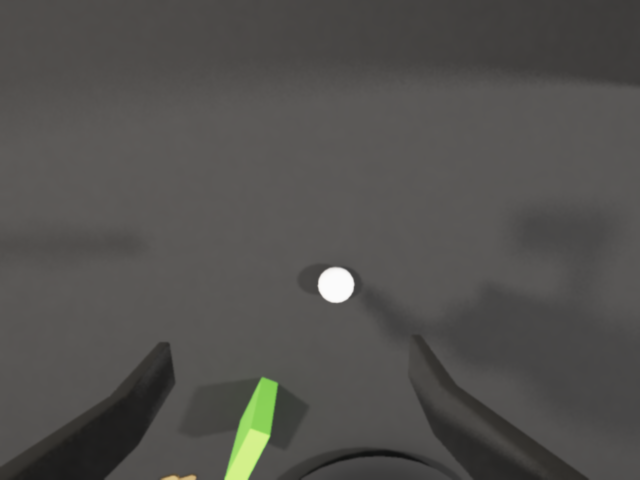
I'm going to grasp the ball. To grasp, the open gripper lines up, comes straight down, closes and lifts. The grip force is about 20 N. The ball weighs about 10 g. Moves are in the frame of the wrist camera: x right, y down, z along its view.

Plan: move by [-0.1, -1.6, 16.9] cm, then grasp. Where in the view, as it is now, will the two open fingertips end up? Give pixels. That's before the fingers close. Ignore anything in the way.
[255, 274] and [357, 272]

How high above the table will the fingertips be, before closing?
2.2 cm

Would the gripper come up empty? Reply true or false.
true

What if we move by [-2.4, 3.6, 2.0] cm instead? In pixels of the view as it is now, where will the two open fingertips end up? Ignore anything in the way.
[139, 429] and [344, 422]

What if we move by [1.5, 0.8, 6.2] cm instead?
[246, 338] and [405, 333]
